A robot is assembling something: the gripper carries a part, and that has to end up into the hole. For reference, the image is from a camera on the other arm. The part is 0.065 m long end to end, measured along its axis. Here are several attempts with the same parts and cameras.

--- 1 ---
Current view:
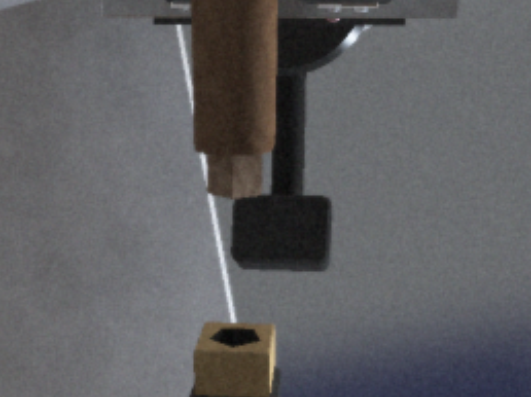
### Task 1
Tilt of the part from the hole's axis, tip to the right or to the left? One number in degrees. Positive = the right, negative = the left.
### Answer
0
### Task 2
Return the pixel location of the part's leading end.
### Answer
[235, 192]
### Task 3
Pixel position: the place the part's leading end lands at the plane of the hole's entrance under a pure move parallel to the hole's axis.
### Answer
[235, 336]
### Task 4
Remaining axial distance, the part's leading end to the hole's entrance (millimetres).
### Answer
29.9 mm

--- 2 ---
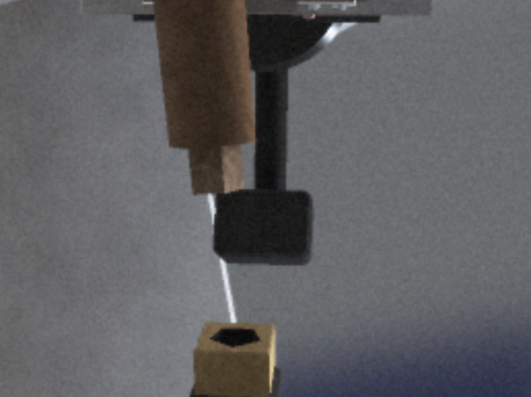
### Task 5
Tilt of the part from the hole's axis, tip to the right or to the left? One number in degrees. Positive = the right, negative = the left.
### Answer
5
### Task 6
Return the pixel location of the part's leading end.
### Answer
[216, 191]
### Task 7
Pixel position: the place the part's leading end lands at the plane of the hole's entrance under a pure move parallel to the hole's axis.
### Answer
[217, 334]
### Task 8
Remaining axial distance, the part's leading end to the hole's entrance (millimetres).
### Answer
30.0 mm

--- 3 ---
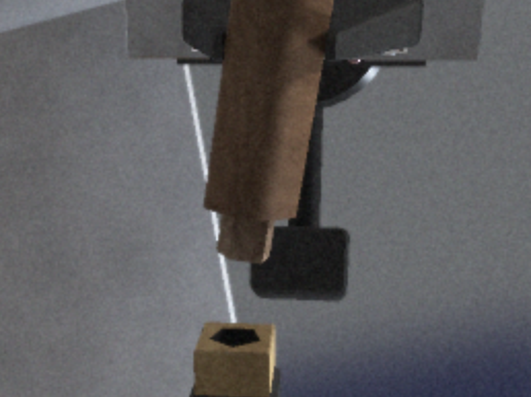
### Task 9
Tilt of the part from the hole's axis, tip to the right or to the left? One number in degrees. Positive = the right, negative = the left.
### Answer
-9
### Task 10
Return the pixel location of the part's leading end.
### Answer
[243, 256]
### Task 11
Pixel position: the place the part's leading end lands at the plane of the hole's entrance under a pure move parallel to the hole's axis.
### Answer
[243, 344]
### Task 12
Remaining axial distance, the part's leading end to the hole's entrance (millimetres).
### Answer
18.5 mm

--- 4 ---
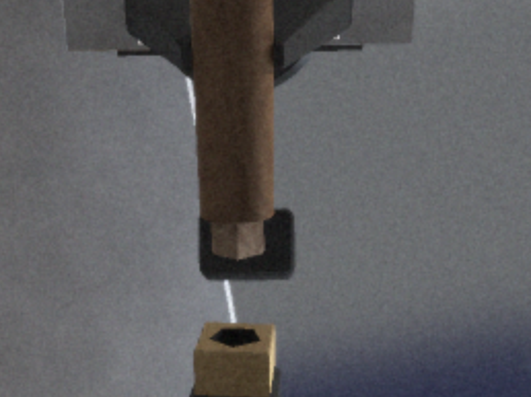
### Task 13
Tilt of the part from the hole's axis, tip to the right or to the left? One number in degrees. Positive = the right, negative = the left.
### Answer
1
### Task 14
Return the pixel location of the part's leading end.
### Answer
[238, 251]
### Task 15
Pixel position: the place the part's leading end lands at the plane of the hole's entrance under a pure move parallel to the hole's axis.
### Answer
[238, 328]
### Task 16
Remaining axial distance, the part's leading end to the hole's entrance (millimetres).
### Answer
17.0 mm

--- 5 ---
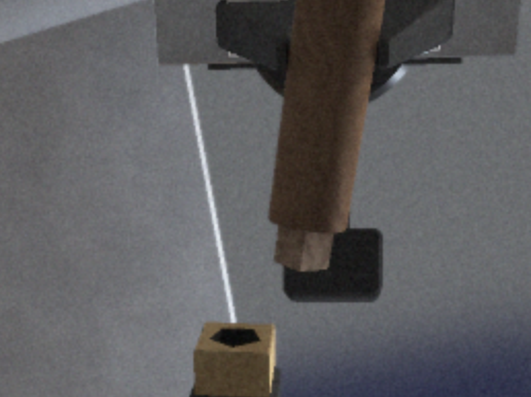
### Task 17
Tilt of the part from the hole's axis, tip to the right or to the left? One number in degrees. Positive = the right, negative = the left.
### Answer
-6
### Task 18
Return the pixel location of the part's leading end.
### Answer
[300, 263]
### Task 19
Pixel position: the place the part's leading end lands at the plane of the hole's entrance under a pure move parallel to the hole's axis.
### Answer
[298, 347]
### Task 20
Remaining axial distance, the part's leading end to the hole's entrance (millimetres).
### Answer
17.7 mm

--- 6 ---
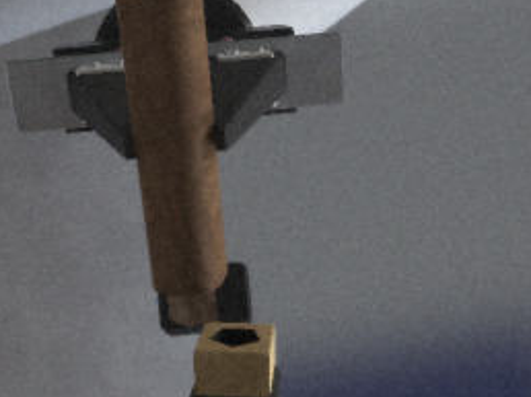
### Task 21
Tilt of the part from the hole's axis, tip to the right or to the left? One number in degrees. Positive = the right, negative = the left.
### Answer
5
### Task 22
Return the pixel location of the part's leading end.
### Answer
[195, 318]
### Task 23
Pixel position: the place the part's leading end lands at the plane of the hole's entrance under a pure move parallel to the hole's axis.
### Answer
[195, 320]
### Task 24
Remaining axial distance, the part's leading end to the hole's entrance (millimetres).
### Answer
0.6 mm

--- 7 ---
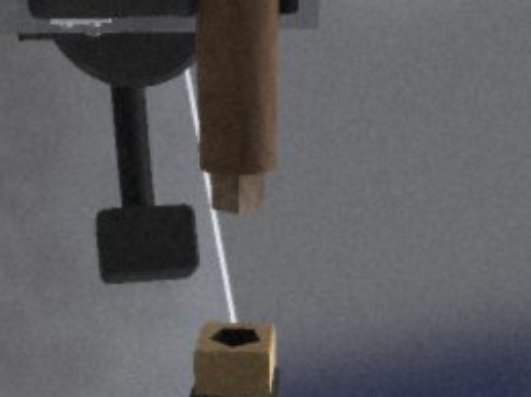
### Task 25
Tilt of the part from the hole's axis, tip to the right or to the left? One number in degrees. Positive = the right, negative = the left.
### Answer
0
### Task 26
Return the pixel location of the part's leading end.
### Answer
[237, 206]
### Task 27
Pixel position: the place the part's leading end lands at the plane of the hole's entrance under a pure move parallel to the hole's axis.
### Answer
[237, 330]
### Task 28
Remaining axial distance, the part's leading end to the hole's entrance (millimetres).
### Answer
26.4 mm

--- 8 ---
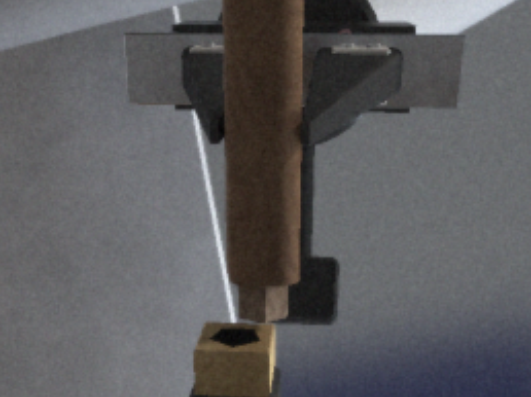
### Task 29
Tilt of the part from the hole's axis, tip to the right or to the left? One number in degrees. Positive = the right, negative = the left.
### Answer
1
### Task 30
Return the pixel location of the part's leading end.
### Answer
[262, 315]
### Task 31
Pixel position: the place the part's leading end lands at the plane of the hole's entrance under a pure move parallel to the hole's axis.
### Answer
[262, 325]
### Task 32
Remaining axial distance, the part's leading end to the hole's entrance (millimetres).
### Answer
2.2 mm
